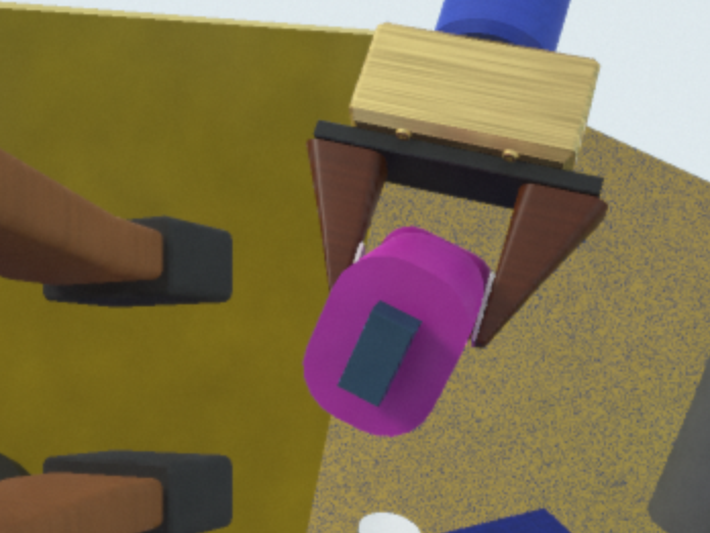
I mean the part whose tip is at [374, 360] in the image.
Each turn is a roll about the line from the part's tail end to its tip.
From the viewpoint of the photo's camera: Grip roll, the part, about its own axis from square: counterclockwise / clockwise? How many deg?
13° clockwise
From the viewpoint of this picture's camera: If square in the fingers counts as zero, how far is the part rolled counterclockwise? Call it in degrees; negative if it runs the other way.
-13
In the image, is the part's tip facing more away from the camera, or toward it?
toward
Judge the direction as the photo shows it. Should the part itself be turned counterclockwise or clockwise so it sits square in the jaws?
counterclockwise
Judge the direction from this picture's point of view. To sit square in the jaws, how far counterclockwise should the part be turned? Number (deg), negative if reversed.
+13
